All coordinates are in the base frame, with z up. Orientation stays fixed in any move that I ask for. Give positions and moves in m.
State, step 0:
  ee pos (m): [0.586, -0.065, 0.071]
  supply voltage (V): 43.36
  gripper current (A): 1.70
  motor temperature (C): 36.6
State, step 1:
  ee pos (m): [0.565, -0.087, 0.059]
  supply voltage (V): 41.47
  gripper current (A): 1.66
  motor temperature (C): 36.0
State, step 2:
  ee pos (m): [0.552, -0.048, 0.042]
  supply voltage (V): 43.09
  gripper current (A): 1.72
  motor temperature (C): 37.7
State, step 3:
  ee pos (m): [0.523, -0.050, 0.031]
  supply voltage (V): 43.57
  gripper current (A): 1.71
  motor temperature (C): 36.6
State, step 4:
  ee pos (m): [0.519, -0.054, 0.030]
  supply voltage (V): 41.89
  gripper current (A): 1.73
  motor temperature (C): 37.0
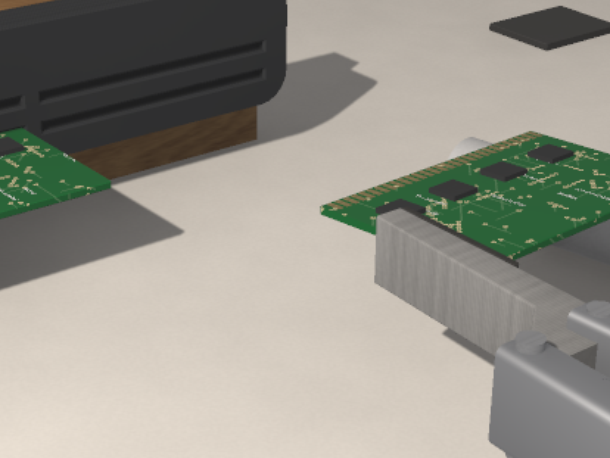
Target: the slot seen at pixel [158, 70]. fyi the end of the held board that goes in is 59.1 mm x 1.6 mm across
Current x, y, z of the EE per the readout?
[0.519, -0.054, 0.030]
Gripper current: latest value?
1.73 A
